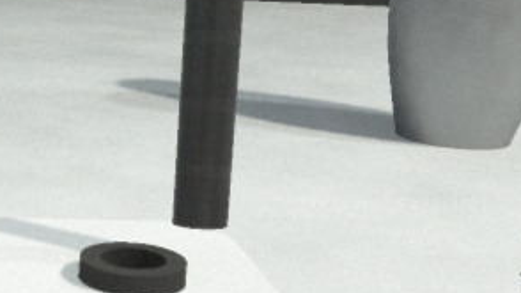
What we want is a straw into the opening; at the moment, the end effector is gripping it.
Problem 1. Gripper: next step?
Tilt the straw's rear end 2.1° to the right and 6.1° toward the viewer, pivoting on its lower end. Shift the straw 6.5 mm to the left and 6.0 mm toward the viewer. Then guide it straight in.
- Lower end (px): (199,224)
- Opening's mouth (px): (133,258)
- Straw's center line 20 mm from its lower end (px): (212,33)
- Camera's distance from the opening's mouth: 12.3 cm
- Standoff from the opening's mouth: 2.5 mm
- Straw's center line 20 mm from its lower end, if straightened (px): (219,35)
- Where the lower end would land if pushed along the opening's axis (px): (197,246)
